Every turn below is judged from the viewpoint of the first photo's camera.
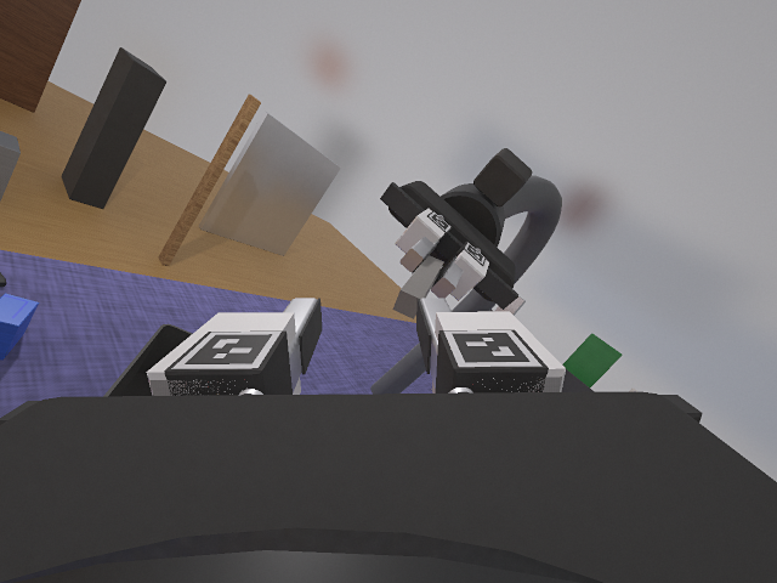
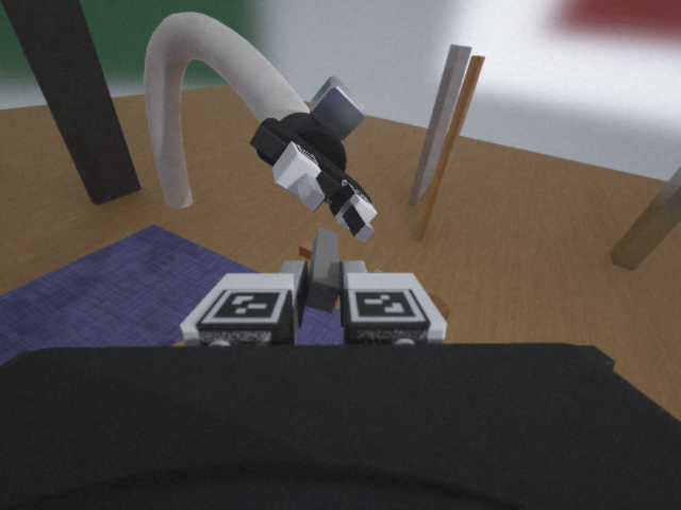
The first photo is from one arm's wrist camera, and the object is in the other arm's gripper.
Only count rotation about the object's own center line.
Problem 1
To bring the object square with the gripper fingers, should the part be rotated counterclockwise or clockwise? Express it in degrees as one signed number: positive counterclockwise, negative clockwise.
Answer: -19
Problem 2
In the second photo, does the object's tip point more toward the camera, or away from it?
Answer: away
